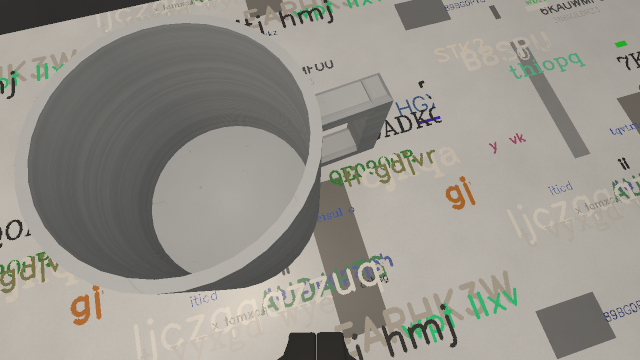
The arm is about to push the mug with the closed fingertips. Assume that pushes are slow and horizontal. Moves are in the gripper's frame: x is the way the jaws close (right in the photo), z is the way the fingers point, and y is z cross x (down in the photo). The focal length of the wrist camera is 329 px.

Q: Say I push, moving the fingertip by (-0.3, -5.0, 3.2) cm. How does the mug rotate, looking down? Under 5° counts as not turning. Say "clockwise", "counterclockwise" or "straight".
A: counterclockwise
